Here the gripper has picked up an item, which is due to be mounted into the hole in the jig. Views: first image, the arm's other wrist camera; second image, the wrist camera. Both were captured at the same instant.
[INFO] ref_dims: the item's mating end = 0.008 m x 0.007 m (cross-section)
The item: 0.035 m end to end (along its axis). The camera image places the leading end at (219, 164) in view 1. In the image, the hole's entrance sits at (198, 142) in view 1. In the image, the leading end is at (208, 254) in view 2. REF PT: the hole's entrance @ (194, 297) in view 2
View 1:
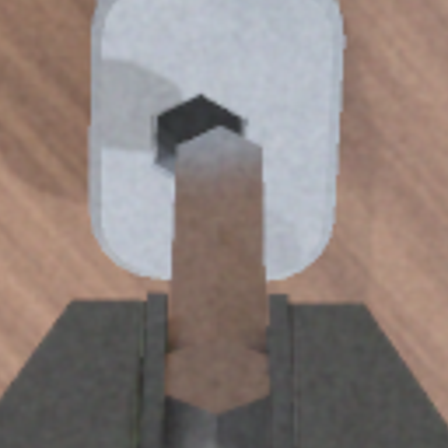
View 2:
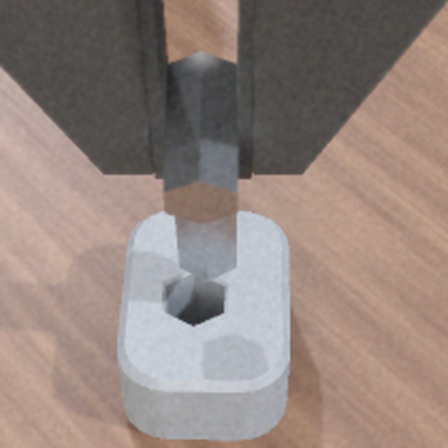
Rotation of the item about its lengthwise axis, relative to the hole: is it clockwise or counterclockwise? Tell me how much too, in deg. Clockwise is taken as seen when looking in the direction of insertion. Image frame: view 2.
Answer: 1° counterclockwise

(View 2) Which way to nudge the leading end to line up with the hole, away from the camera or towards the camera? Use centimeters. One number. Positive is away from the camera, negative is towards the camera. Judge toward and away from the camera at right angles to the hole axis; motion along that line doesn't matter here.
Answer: -0.10

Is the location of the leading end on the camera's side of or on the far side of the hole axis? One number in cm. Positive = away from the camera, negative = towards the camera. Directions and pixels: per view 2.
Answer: 0.10

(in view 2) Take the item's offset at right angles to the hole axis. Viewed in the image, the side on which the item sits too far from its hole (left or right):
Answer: Right

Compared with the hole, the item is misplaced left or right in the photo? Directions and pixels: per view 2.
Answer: Right

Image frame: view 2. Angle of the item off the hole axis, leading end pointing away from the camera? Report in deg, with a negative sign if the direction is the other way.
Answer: 12
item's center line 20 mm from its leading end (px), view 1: (217, 317)
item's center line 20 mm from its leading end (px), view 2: (204, 167)
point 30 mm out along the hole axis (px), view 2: (190, 125)
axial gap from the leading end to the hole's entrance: 0.72 cm
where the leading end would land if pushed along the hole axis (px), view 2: (208, 290)
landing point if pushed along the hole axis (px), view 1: (218, 131)

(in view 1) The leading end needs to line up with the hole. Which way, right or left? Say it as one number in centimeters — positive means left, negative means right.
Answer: 0.17
